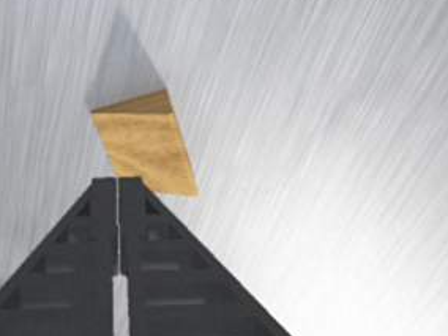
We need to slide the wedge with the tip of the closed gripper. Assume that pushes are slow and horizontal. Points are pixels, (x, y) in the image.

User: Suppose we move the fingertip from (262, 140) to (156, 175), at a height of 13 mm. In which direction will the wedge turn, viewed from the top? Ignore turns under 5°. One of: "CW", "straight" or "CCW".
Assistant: CW
